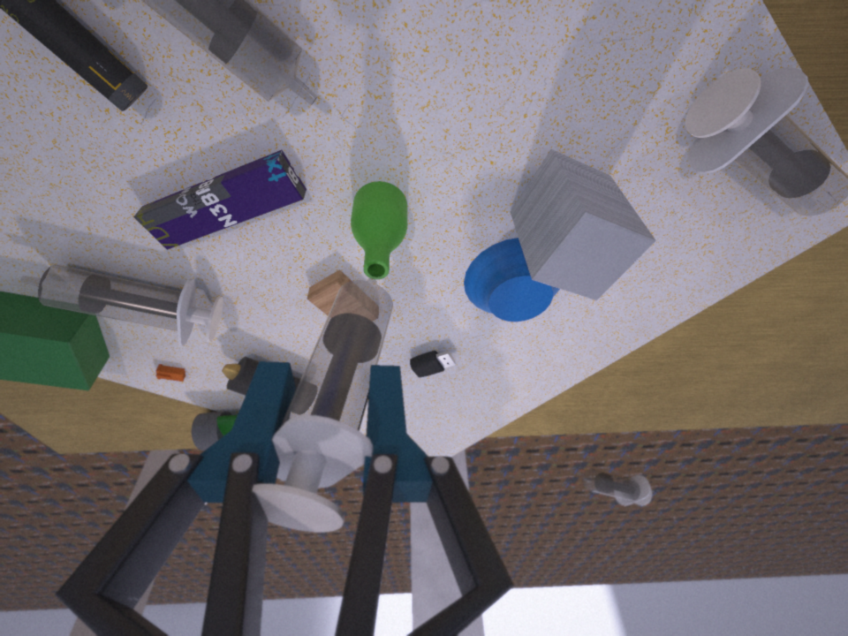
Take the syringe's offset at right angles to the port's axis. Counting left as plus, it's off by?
1 mm
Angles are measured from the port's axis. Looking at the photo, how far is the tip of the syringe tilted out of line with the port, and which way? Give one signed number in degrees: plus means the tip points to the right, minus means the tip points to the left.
10°
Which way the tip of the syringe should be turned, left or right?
It should be turned to the left.
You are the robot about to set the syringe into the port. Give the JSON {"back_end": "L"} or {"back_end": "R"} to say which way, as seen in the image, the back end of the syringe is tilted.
{"back_end": "L"}
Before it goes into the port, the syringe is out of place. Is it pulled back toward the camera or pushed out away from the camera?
Pushed out
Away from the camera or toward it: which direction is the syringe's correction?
Toward the camera.
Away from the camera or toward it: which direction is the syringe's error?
Away from the camera.
